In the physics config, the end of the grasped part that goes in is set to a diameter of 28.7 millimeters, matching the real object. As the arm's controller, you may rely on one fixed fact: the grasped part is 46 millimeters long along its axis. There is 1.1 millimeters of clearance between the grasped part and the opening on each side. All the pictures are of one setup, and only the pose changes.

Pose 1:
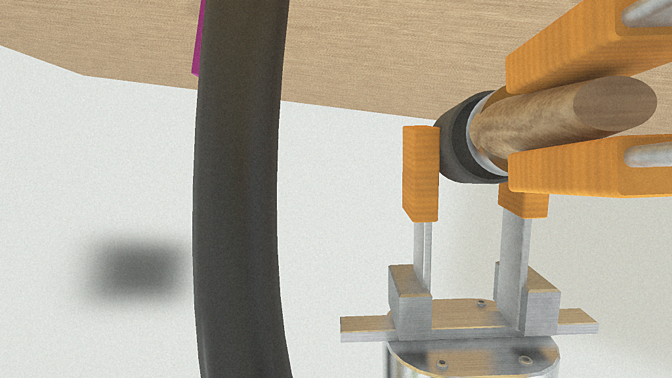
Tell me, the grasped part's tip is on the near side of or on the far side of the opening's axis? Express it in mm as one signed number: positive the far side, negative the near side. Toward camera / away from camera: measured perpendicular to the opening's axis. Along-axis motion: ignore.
0.0
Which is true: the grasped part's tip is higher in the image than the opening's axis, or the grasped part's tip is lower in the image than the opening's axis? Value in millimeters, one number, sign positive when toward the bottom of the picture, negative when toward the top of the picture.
0.0
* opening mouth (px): (494, 137)

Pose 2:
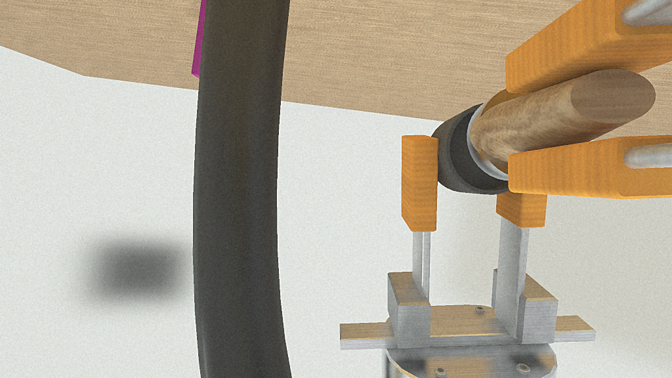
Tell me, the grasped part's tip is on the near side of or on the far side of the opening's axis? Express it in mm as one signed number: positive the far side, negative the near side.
1.1
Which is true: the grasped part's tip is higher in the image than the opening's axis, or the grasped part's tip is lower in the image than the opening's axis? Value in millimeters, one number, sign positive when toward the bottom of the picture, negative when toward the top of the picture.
-2.2
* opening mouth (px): (491, 148)

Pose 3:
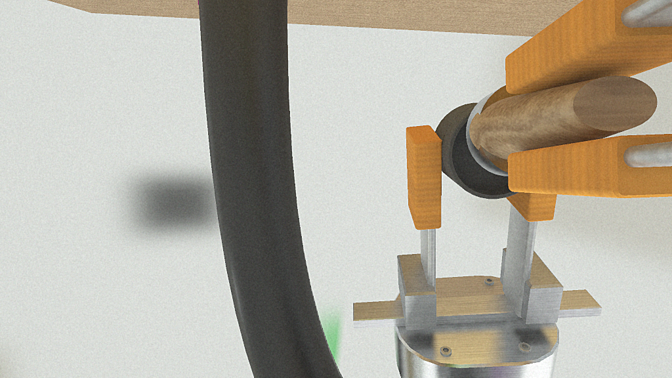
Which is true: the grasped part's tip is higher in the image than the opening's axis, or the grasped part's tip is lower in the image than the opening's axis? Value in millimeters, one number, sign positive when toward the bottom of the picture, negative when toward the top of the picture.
-6.9
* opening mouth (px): (497, 152)

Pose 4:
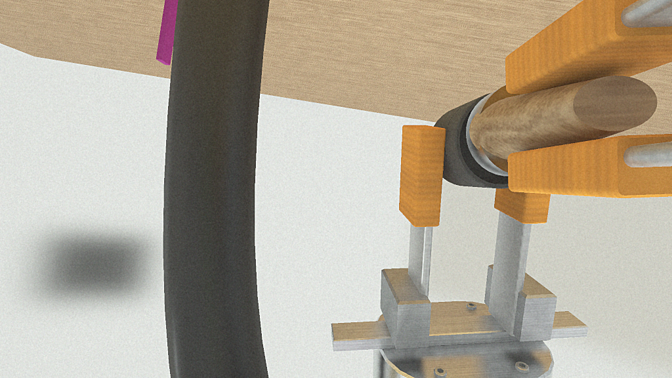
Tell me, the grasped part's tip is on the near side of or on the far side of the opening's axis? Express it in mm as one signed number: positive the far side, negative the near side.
-1.0
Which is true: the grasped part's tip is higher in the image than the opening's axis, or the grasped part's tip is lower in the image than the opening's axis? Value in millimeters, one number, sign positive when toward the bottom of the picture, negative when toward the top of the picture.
-2.0
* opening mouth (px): (502, 140)

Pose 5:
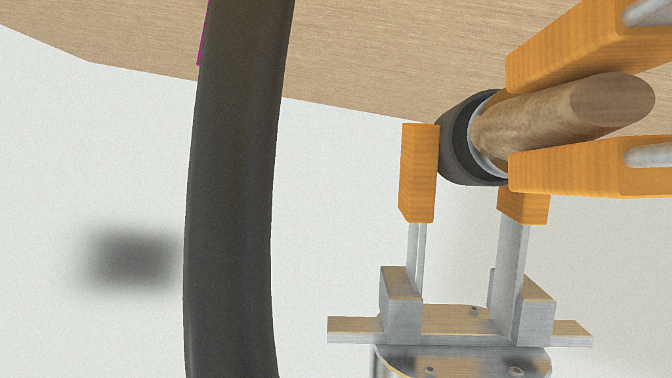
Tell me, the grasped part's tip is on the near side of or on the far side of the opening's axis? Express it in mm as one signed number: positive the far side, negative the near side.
2.0
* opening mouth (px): (496, 137)

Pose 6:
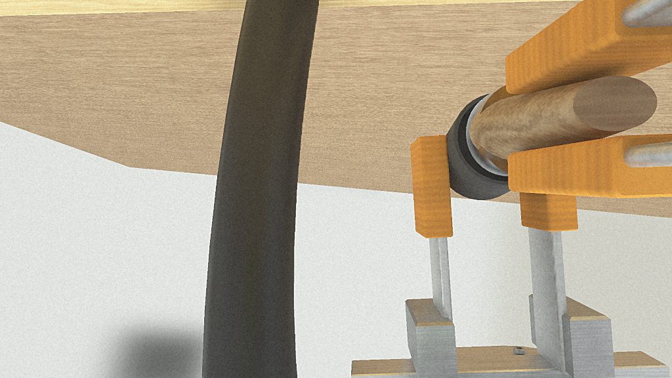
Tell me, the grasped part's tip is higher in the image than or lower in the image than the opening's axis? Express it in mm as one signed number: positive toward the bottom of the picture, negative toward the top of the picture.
-0.2
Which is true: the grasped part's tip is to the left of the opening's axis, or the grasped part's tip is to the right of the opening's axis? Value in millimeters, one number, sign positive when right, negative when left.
0.0
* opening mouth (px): (503, 137)

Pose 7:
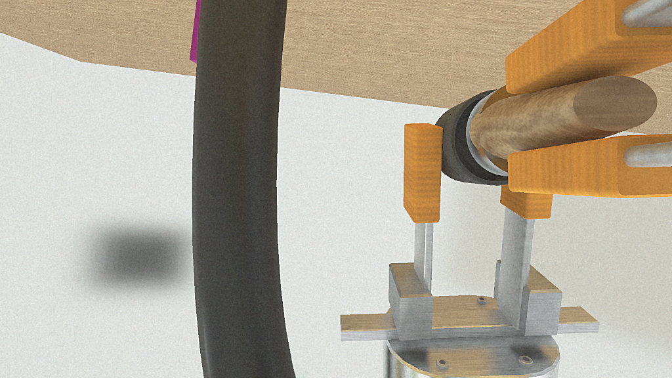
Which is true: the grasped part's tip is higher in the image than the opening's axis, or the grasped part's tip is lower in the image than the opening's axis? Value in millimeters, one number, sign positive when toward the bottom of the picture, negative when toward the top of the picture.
-0.9
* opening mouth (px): (498, 137)
